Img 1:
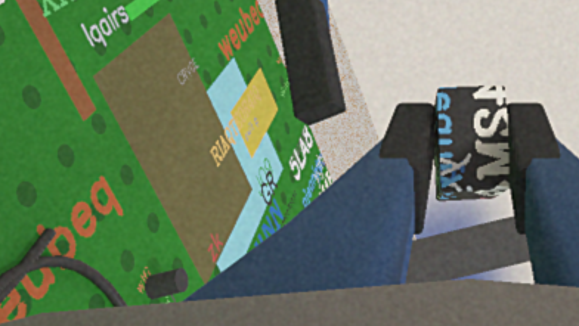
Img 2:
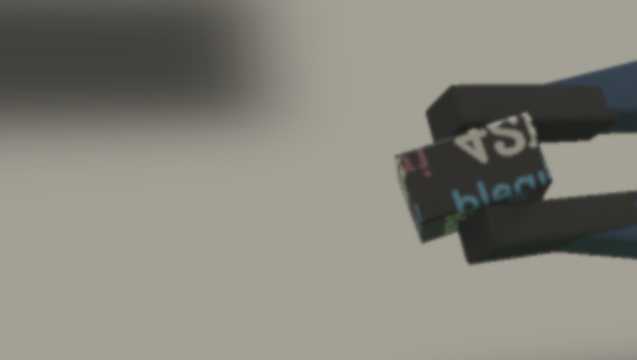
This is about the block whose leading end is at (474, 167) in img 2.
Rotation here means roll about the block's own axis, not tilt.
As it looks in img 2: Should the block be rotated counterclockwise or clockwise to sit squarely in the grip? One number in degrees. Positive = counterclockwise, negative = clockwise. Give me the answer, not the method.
-5

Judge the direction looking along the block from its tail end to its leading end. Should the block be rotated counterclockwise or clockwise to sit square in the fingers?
counterclockwise

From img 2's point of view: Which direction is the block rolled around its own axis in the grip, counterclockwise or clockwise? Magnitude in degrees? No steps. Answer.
counterclockwise, 5°
